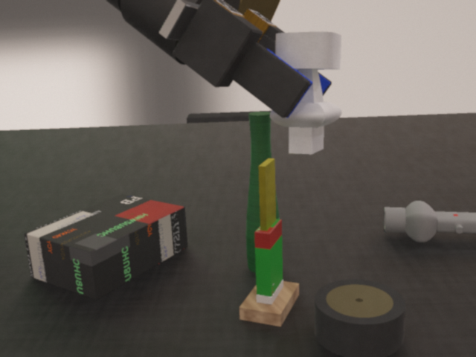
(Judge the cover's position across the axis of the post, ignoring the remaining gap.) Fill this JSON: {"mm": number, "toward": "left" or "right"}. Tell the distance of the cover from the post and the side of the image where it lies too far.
{"mm": 22.7, "toward": "right"}

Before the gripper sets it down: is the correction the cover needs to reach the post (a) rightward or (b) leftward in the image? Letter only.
b

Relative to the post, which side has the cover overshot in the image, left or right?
Right

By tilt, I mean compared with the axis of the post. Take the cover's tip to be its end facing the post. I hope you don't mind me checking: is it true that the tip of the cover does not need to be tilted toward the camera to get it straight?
Yes

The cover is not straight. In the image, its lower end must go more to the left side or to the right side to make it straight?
right

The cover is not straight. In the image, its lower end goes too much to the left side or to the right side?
left
